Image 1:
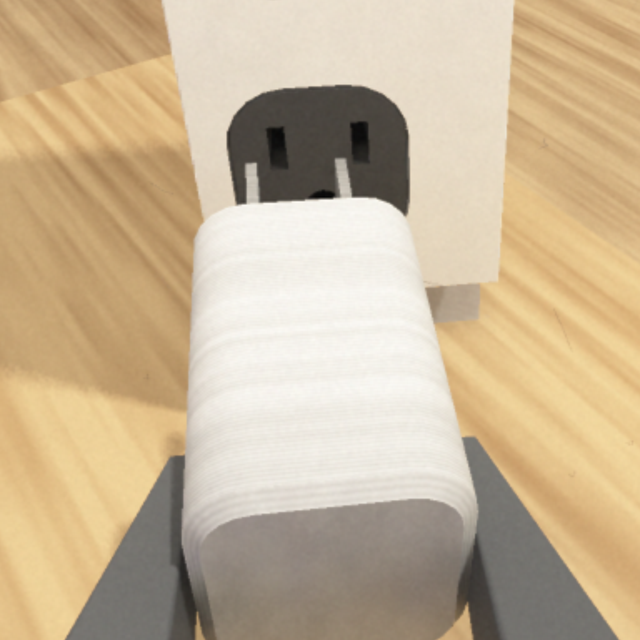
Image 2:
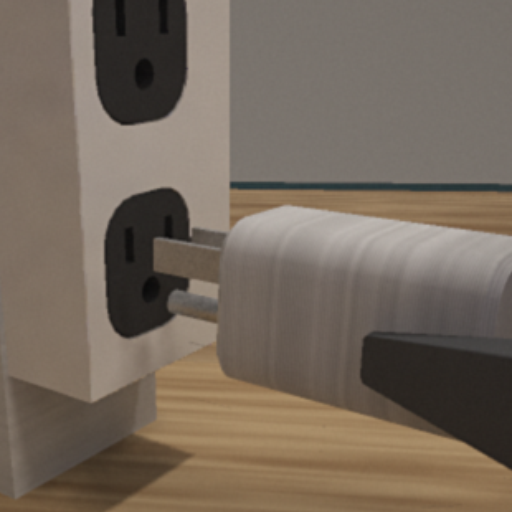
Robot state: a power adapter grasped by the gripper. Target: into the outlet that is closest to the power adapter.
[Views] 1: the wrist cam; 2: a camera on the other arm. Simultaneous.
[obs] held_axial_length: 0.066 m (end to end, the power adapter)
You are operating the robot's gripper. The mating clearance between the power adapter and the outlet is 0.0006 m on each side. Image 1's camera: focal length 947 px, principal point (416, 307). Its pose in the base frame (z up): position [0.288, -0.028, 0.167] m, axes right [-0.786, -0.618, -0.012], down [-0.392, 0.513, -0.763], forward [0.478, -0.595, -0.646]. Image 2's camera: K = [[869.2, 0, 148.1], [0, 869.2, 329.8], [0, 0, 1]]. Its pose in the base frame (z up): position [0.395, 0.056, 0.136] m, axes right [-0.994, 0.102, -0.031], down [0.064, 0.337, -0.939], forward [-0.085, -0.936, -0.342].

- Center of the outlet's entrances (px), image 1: (321, 174)
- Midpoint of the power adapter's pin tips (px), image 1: (298, 206)
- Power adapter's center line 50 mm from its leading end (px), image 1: (324, 466)
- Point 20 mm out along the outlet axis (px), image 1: (326, 249)
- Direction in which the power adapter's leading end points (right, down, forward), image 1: [-0.15, -0.65, 0.74]
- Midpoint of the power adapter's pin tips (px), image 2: (173, 272)
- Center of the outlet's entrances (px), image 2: (150, 263)
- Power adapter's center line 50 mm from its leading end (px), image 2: (416, 322)
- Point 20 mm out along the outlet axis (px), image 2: (229, 278)
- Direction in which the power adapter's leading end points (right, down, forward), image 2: [-0.79, -0.20, 0.57]
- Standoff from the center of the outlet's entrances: 9 mm
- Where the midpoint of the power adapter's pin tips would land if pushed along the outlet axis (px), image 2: (138, 266)
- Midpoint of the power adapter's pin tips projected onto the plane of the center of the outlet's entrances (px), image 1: (297, 174)

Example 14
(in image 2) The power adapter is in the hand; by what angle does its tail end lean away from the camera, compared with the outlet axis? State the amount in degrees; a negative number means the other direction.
2.4

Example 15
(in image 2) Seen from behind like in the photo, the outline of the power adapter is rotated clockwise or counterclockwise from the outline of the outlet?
clockwise

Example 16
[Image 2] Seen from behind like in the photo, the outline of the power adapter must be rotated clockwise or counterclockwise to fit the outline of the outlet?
counterclockwise

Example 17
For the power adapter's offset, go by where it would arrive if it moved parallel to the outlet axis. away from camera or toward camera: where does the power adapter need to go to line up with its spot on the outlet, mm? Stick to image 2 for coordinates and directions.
away from camera, 4 mm

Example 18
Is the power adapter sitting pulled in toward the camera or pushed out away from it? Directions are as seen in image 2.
Pulled in toward the camera, 4 mm.

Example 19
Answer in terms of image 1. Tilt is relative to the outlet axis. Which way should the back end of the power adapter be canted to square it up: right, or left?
It should be canted left.

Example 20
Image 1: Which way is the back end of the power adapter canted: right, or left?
It's canted right.

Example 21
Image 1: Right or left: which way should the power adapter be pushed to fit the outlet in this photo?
It should be pushed to the right.
